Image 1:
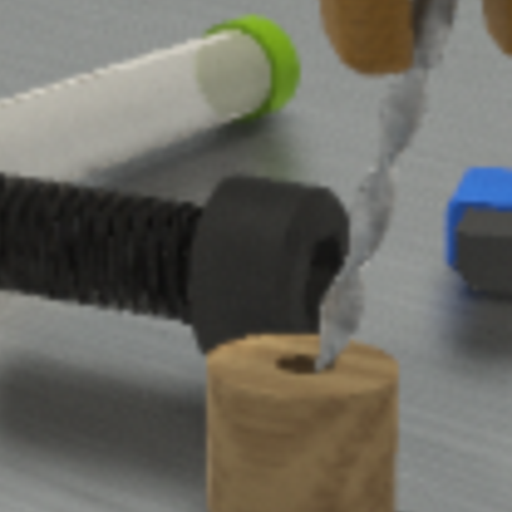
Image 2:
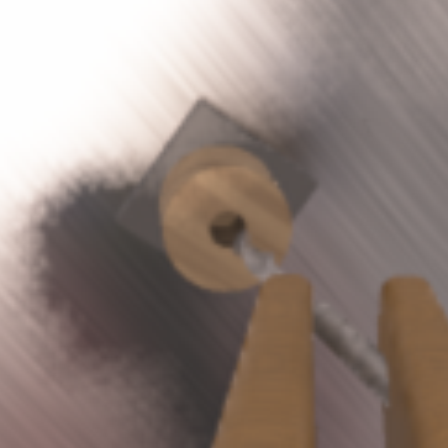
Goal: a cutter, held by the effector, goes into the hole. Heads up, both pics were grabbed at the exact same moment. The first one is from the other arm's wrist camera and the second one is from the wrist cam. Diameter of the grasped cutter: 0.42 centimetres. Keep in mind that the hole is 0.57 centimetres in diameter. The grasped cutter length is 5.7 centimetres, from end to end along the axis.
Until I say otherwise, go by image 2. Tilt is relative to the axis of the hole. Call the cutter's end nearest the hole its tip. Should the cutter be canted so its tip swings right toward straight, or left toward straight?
Right
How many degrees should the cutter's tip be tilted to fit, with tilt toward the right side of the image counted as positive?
14.1°
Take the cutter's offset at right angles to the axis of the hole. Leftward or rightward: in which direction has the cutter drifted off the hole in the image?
Rightward
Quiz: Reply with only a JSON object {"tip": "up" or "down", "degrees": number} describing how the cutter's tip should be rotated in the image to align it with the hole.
{"tip": "down", "degrees": 5.9}
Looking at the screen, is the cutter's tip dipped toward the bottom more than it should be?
No
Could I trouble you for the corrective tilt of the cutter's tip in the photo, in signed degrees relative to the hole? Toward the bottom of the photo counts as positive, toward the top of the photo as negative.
+5.9°
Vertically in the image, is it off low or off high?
Low
